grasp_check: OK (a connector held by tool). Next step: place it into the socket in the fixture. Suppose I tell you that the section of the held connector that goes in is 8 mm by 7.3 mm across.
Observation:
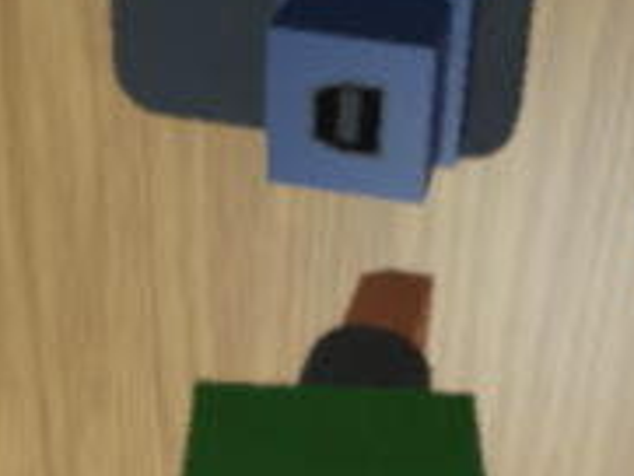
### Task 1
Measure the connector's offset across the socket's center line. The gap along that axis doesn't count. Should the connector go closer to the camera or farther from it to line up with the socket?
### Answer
Closer

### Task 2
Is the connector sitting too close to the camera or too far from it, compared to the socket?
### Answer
Too far

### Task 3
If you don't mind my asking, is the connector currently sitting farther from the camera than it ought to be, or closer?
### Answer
farther

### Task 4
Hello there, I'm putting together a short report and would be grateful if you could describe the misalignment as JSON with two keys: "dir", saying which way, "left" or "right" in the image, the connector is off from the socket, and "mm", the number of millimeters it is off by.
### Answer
{"dir": "right", "mm": 12.0}

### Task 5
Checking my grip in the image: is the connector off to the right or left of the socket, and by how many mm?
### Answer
Right, 12.0 mm

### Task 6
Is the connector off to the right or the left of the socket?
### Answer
It's off to the right.
